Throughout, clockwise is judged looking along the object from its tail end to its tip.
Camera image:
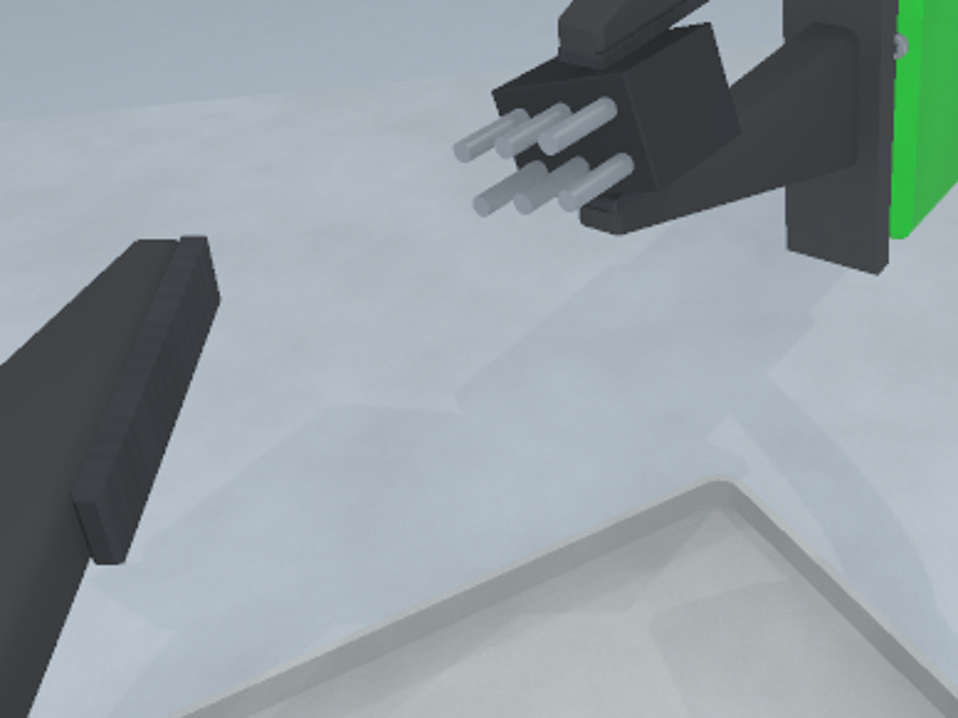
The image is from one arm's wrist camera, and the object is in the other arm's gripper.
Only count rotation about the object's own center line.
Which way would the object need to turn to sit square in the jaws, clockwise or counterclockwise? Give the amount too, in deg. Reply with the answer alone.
Counterclockwise, 17°
